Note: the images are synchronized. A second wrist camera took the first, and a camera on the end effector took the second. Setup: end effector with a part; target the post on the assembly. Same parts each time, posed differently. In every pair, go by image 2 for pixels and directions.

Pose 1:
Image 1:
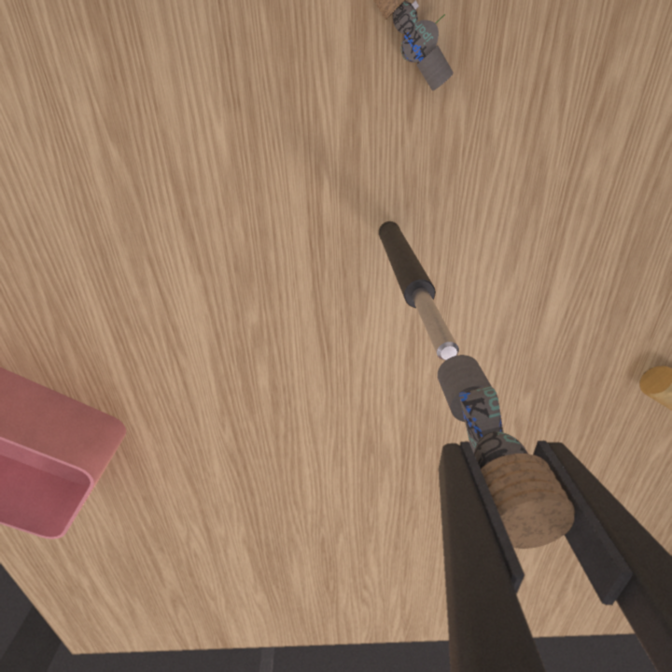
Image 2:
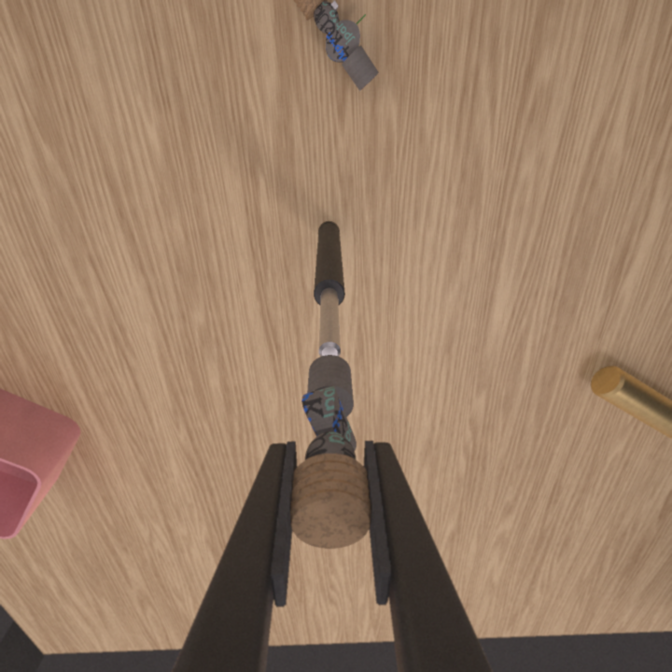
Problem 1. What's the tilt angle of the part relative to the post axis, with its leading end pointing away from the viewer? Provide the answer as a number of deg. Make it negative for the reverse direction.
0

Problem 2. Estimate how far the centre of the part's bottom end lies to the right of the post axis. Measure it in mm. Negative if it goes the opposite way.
0.0

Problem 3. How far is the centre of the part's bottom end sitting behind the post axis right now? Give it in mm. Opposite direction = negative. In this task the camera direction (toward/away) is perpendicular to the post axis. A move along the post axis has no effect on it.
0.0

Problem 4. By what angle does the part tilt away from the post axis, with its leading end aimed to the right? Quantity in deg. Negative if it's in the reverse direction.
0

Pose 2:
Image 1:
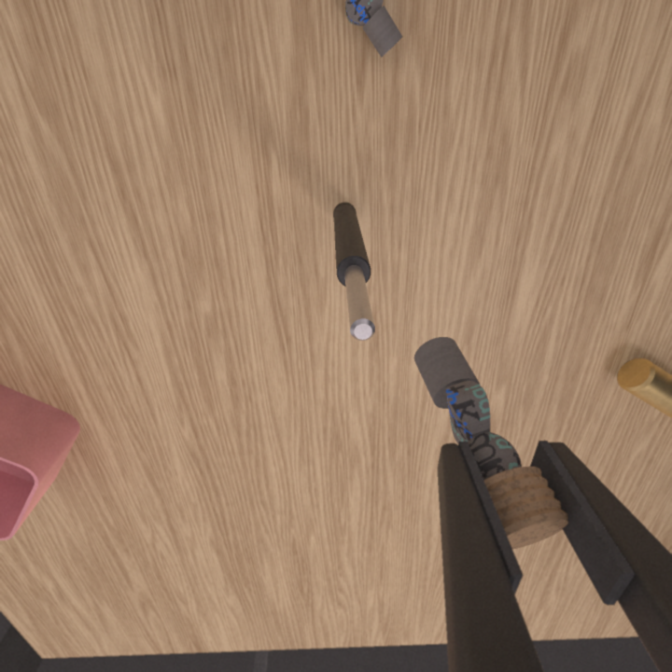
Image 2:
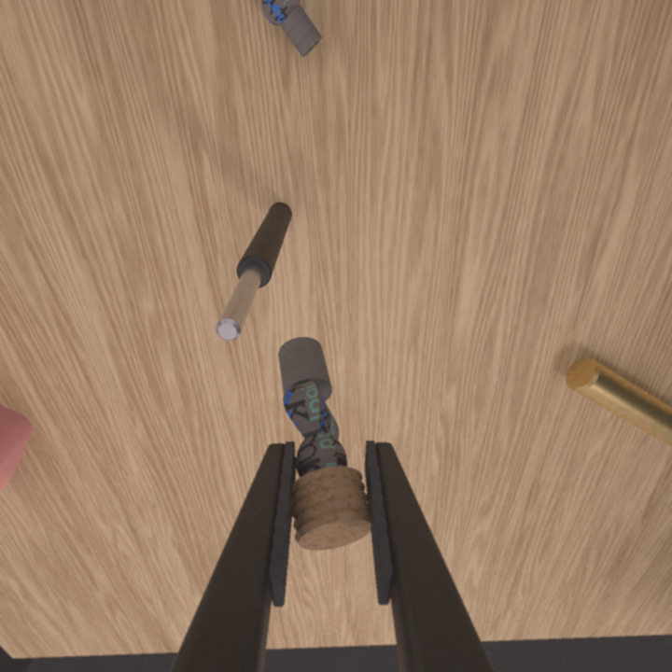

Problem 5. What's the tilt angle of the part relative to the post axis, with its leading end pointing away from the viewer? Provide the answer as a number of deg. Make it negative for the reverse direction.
-11

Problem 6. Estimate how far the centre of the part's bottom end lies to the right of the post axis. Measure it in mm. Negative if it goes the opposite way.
21.6

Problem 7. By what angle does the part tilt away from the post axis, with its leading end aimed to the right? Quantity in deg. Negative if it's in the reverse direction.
-15

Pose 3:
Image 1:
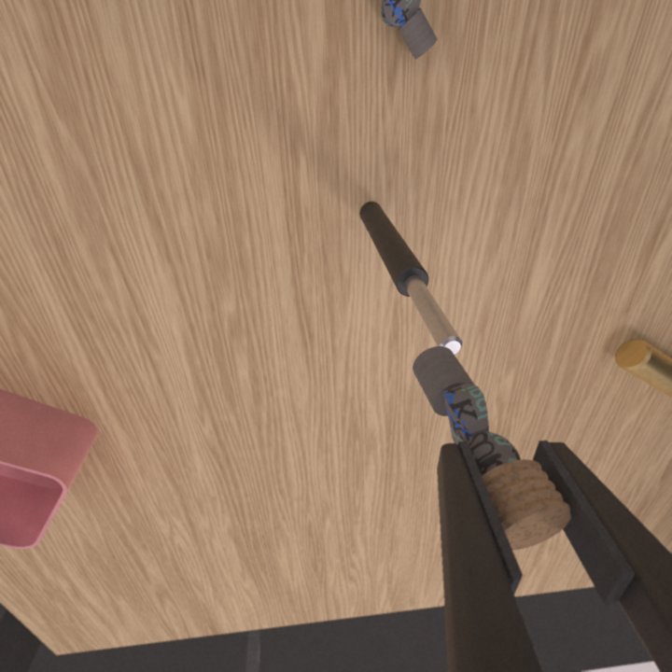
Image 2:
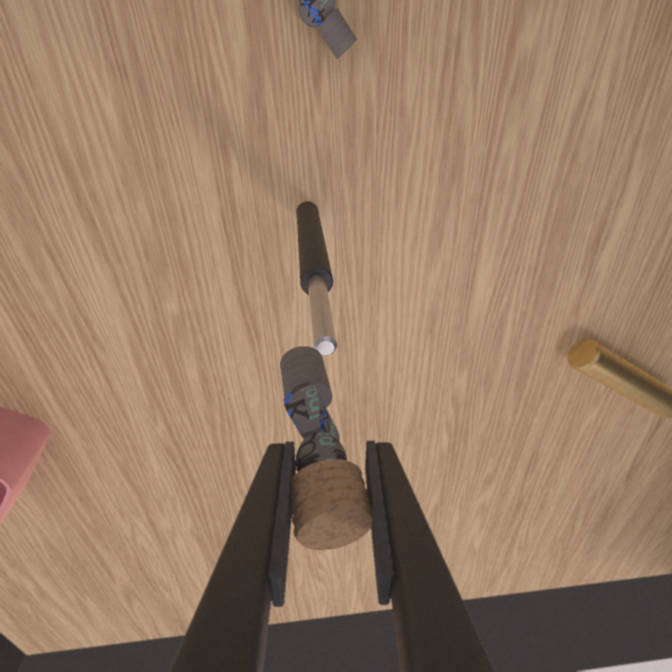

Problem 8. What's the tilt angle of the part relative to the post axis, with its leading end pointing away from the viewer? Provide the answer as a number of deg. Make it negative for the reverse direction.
-4

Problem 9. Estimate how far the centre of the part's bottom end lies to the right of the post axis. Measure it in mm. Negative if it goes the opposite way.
-7.7

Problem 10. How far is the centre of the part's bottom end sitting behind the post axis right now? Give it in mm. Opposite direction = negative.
0.6

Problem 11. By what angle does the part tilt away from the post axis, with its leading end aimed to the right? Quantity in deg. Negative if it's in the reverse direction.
-6

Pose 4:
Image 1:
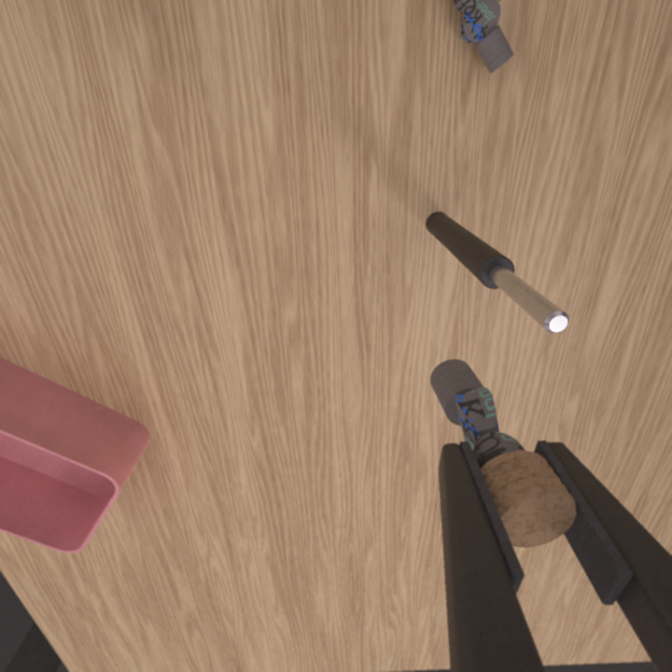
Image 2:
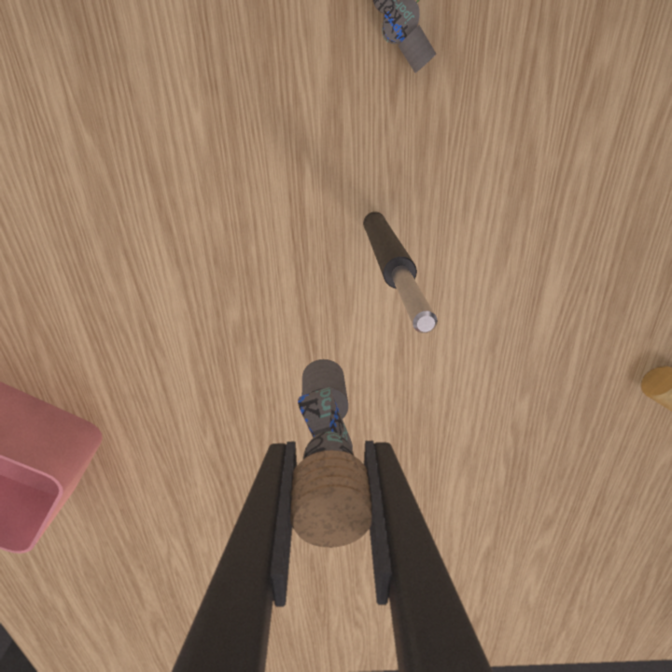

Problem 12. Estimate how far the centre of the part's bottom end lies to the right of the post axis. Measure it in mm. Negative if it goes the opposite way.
-33.4

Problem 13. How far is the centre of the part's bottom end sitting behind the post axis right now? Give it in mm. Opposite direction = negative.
9.3

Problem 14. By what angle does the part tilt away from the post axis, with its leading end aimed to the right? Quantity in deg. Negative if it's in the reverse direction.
-3

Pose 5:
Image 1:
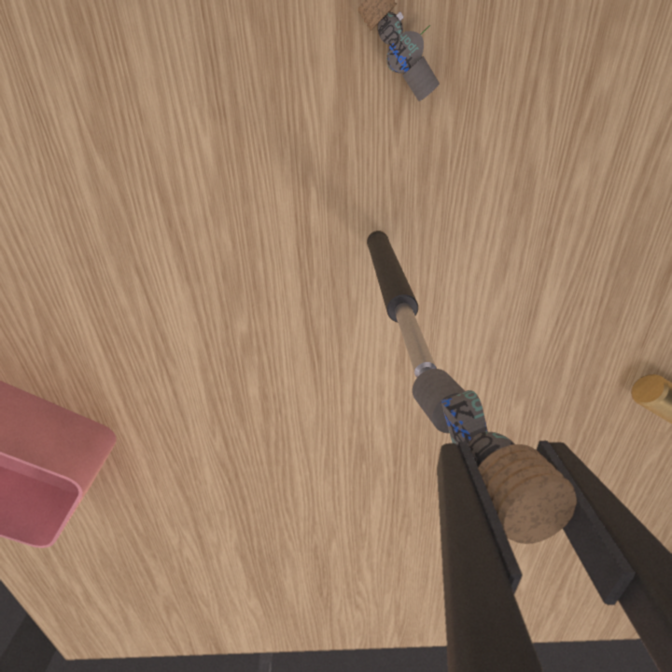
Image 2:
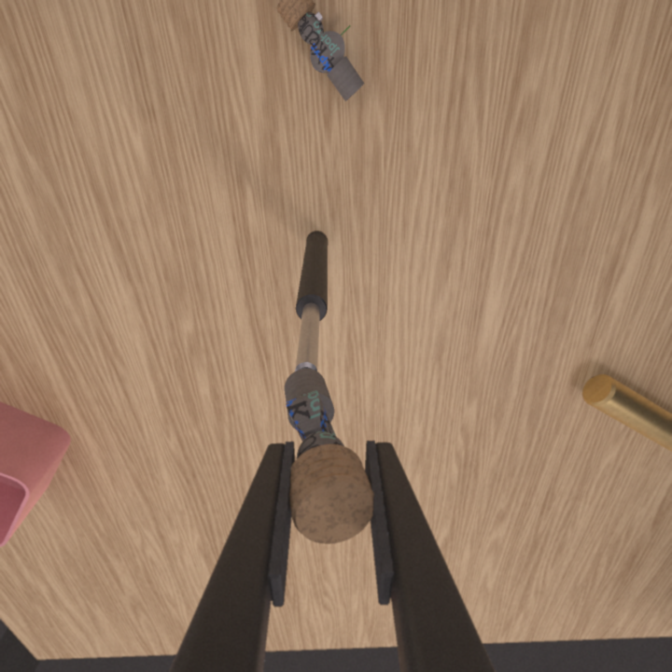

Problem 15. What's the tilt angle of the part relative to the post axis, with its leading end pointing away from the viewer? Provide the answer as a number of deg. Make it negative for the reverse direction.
10

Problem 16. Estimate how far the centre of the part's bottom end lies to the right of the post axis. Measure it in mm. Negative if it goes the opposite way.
0.0

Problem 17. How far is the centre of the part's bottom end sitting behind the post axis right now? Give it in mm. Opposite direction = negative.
0.0

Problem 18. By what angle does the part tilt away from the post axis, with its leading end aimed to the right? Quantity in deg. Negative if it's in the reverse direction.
-9
